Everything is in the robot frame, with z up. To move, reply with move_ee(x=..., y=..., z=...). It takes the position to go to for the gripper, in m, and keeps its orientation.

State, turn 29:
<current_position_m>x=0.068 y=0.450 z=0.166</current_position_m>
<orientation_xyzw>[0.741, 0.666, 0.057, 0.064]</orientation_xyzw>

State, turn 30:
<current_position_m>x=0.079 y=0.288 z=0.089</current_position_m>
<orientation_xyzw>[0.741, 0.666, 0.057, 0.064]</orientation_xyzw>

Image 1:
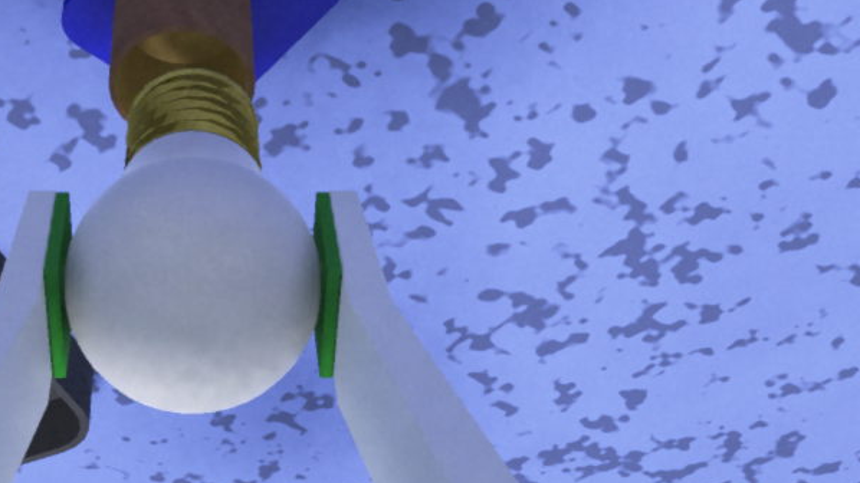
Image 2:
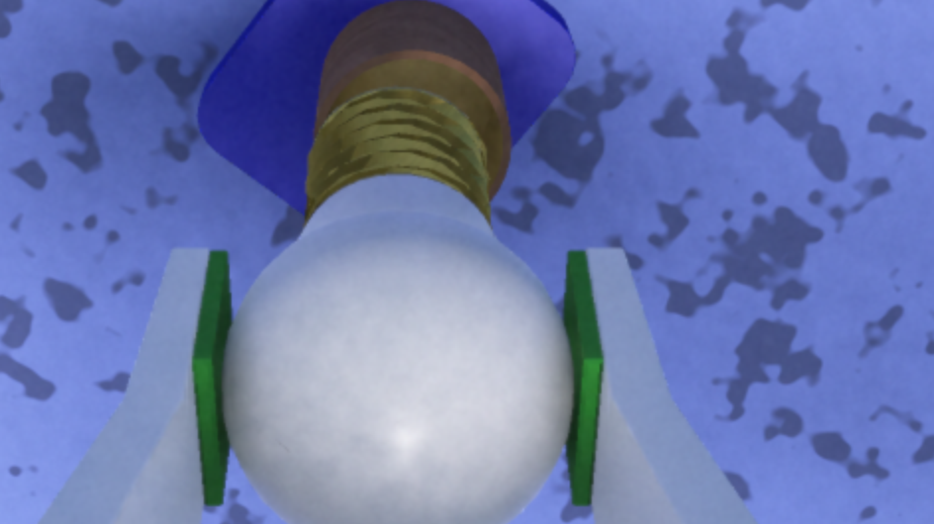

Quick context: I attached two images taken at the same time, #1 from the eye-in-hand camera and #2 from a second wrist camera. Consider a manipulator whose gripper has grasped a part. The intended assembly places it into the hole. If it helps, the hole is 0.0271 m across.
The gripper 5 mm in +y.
move_ee(x=0.079, y=0.293, z=0.089)
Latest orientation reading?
[0.741, 0.666, 0.057, 0.064]
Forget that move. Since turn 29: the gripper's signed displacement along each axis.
x=0.011 y=-0.162 z=-0.077
